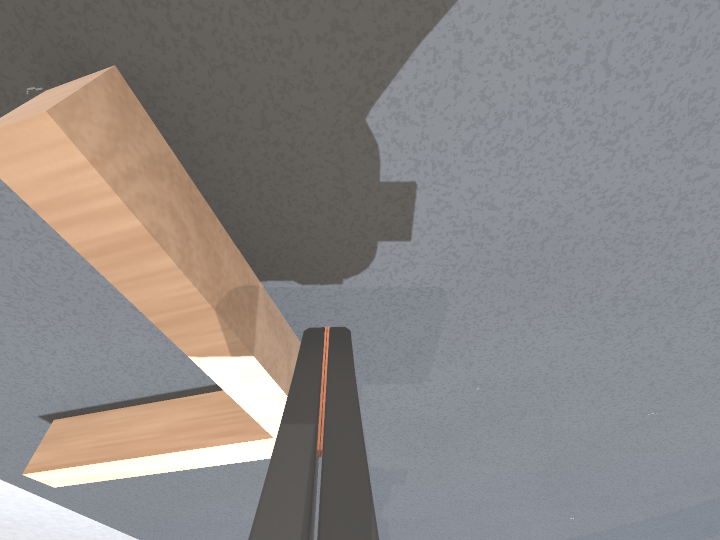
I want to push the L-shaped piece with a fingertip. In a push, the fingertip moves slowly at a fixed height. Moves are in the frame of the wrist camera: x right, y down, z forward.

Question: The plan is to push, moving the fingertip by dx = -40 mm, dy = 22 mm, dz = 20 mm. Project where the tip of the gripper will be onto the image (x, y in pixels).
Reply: (226, 381)

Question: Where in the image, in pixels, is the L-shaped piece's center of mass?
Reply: (194, 386)

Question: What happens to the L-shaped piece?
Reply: It slides along with almost no turn.

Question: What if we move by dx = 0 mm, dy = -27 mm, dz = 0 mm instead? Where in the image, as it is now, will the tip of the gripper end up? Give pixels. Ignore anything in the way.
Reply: (327, 248)

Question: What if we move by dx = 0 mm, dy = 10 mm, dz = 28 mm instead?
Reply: (333, 344)
